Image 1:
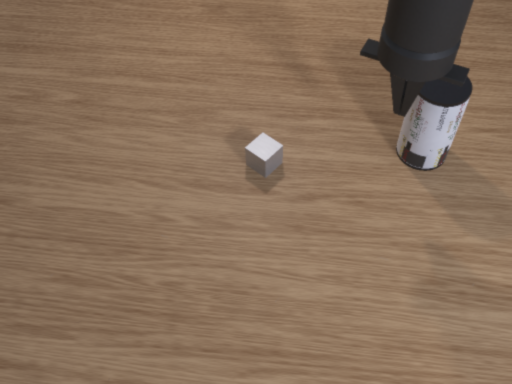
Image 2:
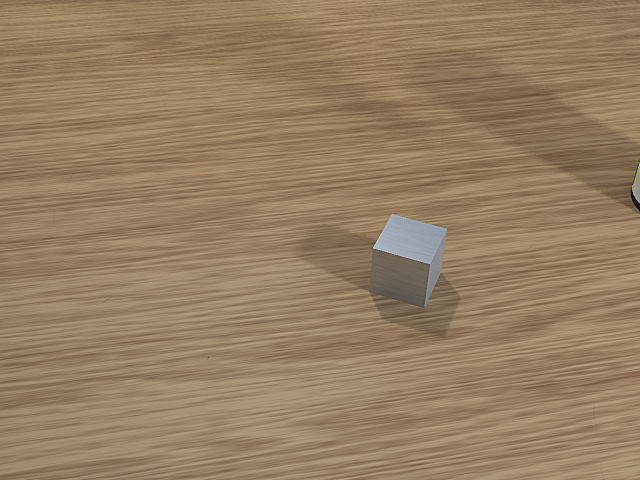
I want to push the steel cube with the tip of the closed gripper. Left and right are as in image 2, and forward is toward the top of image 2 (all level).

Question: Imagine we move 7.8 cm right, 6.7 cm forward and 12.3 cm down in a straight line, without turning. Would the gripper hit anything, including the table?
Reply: Yes
